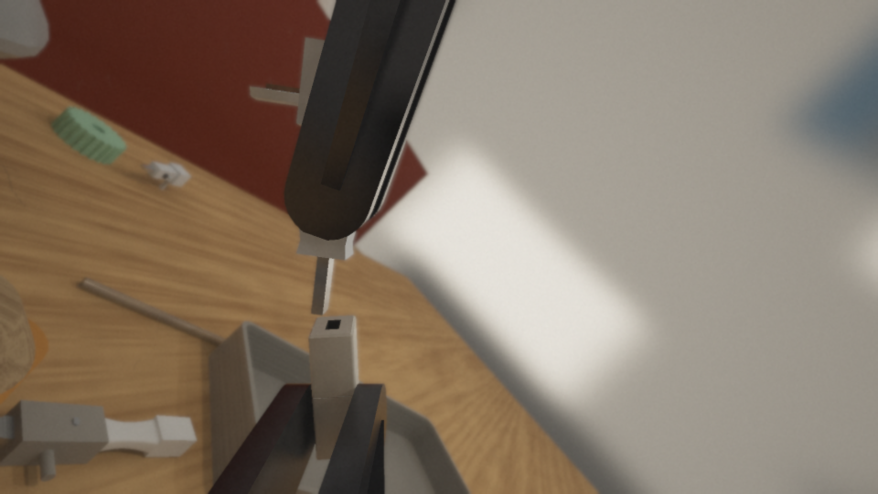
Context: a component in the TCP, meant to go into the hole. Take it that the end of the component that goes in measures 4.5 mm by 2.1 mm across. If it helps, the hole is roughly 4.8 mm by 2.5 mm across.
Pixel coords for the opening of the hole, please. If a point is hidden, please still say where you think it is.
[333, 324]

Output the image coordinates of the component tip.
[319, 311]

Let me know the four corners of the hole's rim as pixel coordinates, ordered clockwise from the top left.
[328, 320], [341, 319], [339, 329], [324, 329]

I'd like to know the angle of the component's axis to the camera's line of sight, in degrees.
74°

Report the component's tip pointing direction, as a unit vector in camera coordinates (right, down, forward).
[-0.14, 0.98, 0.10]

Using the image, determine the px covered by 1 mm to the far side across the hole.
1.9

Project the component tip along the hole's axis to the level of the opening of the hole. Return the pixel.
[320, 325]

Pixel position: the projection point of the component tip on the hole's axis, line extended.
[332, 310]

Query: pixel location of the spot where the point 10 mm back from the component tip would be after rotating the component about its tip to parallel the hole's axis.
[316, 257]

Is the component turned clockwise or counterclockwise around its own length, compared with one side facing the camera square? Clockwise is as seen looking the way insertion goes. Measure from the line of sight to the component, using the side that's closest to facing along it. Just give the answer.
Clockwise

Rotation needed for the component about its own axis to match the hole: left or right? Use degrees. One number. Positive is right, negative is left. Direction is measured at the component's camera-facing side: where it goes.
+6
